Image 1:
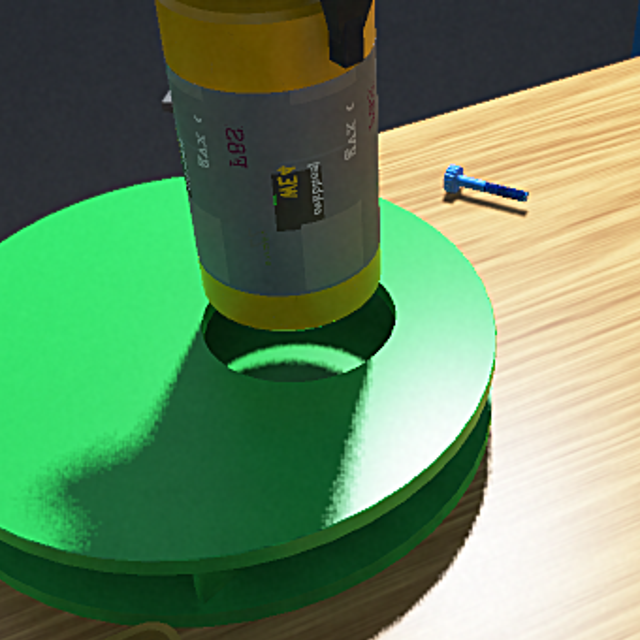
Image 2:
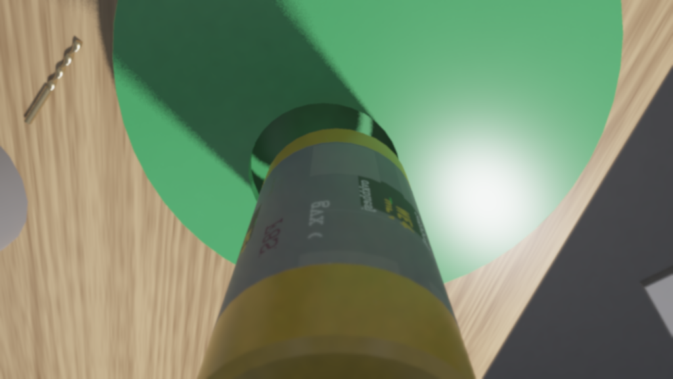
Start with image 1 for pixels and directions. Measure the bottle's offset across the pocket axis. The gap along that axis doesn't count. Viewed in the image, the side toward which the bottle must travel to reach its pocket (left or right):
Right
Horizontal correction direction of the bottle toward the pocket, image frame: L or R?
R
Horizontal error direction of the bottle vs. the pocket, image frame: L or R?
L
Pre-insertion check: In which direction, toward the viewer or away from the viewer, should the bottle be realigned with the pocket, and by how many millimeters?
Toward the viewer, 5.9 mm
